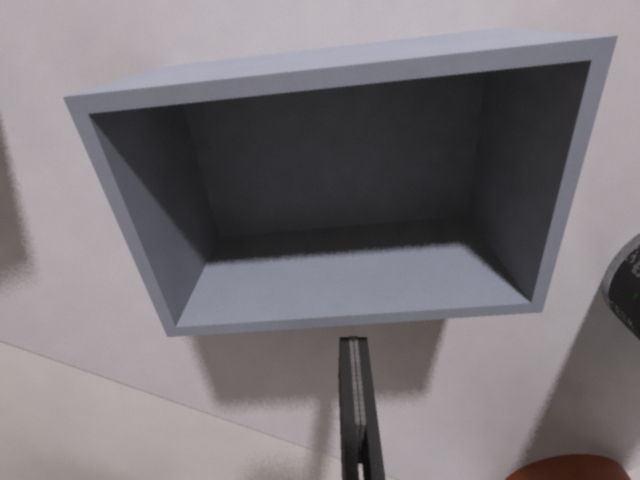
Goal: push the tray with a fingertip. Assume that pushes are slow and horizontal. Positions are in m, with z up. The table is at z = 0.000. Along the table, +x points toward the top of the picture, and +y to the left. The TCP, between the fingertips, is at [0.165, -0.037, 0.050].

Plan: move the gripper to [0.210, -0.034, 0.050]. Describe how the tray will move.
It slides along with almost no turn.

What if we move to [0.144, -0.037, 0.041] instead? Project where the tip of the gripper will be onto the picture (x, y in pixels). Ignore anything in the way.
[350, 376]

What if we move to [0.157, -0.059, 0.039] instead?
[404, 350]

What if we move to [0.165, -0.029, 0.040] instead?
[331, 335]

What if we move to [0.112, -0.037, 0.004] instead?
[342, 358]
